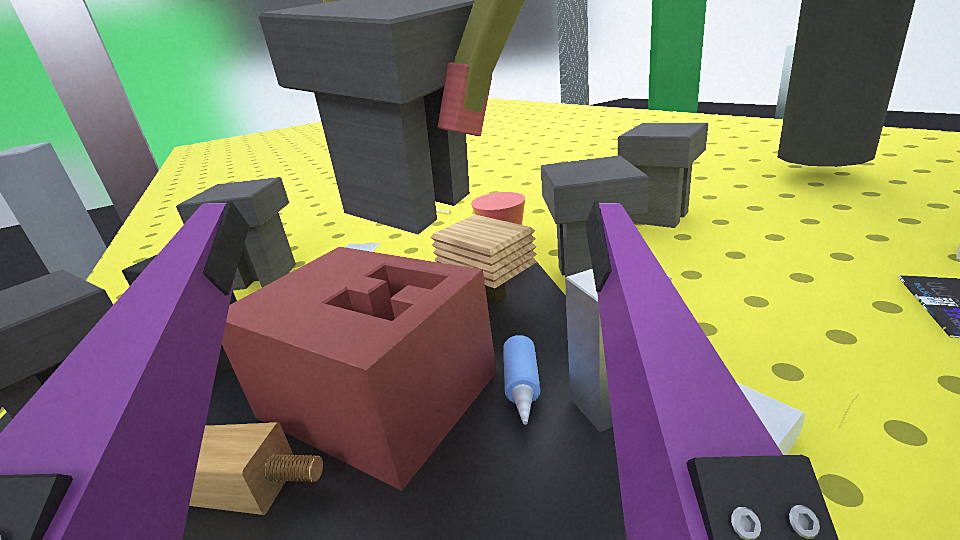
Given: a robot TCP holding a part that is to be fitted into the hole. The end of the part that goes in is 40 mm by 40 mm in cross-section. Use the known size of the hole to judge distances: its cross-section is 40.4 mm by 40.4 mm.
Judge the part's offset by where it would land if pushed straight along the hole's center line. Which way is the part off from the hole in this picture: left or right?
right
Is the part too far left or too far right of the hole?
right
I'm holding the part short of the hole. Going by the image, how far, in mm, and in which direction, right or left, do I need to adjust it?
17.3 mm, left
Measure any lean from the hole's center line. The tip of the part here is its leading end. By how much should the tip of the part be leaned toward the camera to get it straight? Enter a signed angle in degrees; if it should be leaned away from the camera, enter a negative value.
11°
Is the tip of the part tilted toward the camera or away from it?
away
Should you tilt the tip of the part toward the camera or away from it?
toward
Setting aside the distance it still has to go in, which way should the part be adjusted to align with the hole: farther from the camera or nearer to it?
Nearer
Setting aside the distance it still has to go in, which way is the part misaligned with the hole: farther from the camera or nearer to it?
Farther
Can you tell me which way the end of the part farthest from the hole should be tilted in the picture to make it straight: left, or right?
Left
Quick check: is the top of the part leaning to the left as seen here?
No.
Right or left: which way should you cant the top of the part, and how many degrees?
Left, 2 degrees
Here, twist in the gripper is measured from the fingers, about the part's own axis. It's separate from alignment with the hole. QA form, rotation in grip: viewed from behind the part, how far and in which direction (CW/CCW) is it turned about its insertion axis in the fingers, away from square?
6° CCW
